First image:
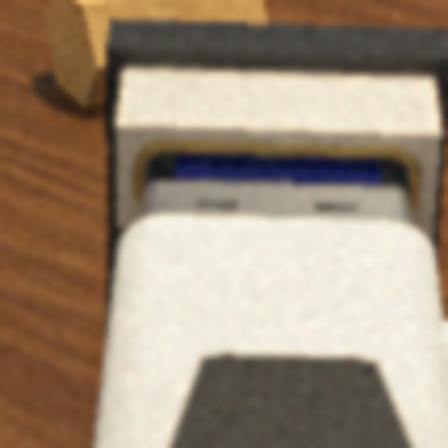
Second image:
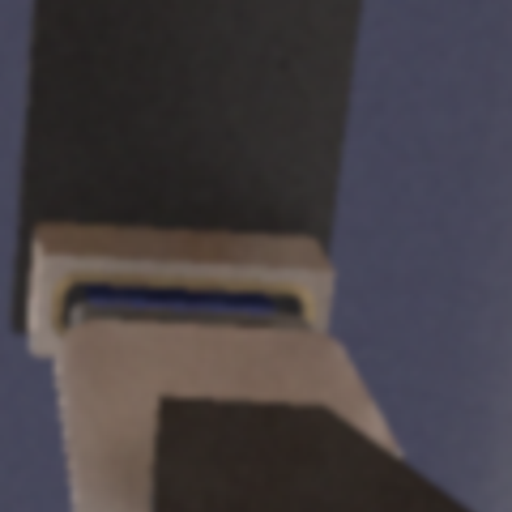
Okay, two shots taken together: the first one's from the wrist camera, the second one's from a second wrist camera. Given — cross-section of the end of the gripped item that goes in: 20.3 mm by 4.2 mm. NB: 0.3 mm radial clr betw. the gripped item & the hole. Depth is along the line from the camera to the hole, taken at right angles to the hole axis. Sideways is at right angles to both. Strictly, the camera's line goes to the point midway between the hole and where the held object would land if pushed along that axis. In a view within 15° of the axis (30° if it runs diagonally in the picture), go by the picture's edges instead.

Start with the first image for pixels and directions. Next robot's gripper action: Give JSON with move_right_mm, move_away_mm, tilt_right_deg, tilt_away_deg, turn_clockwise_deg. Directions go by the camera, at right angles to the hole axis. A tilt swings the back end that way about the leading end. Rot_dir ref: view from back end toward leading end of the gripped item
{"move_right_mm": 0.1, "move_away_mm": 0.1, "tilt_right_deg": 0, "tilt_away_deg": 0, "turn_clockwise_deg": 0}
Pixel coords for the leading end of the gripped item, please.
[276, 207]
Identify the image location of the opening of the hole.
[277, 181]
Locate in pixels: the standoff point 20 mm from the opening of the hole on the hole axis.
[278, 308]
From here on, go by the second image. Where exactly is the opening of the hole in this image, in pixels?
[182, 313]
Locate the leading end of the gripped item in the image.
[189, 332]
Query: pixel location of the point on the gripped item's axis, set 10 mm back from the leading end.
[203, 371]
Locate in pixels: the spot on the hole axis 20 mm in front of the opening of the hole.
[209, 392]
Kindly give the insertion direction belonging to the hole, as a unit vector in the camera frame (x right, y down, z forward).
[0.01, -0.36, 0.93]
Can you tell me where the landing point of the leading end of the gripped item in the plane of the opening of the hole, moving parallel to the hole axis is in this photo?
[184, 315]
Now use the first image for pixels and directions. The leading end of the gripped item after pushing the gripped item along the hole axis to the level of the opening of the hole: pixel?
[275, 180]
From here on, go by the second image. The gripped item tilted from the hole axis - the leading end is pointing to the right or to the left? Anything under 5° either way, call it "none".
none
